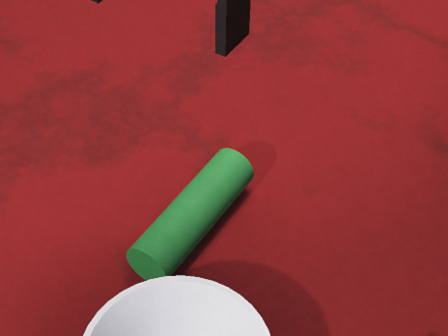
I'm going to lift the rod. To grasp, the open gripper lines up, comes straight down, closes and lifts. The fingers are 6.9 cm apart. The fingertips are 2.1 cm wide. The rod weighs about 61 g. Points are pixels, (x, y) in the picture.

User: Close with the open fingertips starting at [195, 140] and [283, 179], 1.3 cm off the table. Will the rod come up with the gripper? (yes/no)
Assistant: yes
